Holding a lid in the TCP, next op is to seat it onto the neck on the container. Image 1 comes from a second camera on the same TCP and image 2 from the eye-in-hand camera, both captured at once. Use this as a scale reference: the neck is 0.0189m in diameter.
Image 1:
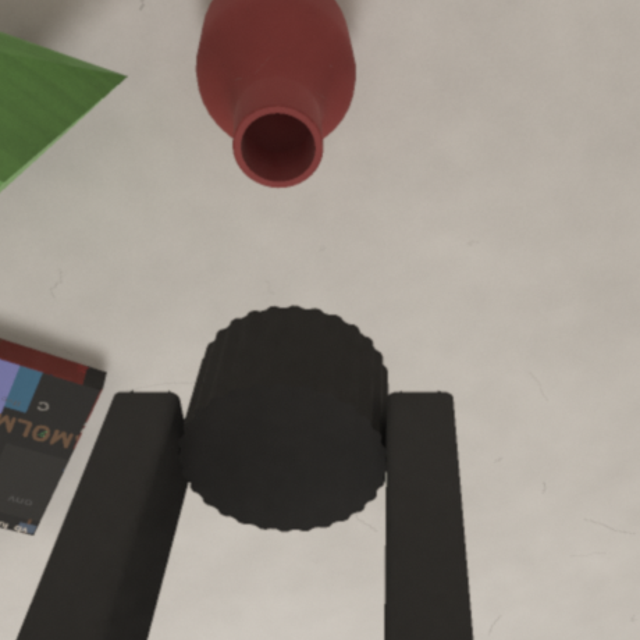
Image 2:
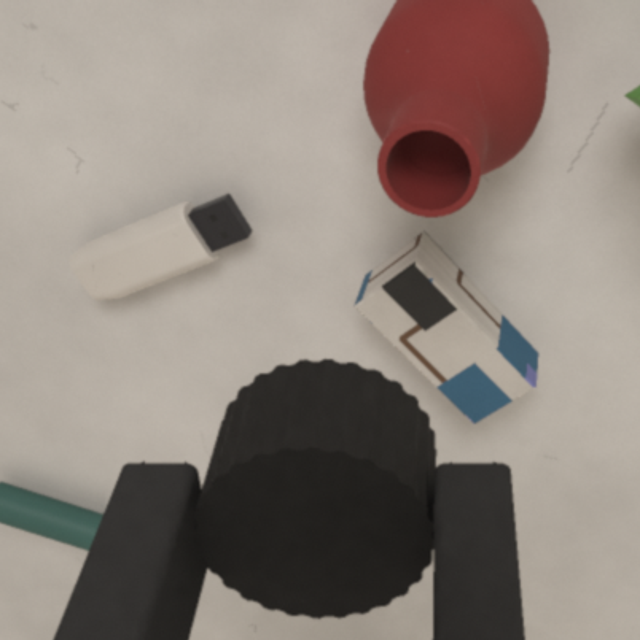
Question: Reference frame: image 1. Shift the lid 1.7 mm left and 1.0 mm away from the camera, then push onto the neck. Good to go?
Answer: Not yet. Swing the lid's rear end 7 degrees right, pivoting on its leading end. Then make that move, and push it straight on.
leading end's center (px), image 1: [295, 381]
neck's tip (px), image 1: [278, 148]
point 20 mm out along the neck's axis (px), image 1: [279, 193]
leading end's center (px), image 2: [328, 446]
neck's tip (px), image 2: [428, 171]
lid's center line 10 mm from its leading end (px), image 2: [320, 505]
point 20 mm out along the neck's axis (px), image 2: [412, 221]
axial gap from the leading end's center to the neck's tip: 76.7 mm
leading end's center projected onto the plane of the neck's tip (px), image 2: [418, 175]
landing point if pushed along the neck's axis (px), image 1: [286, 143]
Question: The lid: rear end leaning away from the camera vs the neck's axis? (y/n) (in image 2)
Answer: no
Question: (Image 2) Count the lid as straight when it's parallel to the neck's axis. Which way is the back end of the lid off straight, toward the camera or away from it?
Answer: Toward the camera, by 2°.
